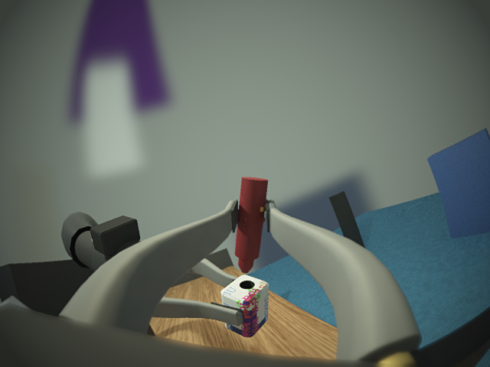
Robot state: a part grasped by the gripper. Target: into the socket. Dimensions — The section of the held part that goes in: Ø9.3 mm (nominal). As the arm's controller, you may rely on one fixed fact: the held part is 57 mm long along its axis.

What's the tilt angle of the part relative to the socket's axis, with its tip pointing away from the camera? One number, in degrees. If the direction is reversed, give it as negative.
-2
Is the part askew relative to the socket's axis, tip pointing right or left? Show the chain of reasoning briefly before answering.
Tip at (244, 271)
50 mm back along its center line: (253, 191)
If it were straight, that would be at (241, 191)
The difference has a component of 12.3 px right
At about 1.84 px/mm, that's 12.3 / 1.84 = 6.7 mm
Its back end leans asin(6.7 / 50) = 8° that way, so its tip points left
Final answer: left
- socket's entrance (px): (247, 284)
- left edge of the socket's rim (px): (239, 285)
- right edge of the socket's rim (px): (254, 284)
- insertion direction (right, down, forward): [0.04, 0.99, 0.15]
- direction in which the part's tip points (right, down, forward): [-0.09, 0.99, 0.11]
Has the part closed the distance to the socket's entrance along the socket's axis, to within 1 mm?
no
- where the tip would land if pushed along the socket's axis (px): (245, 282)
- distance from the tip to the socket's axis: 2.5 mm
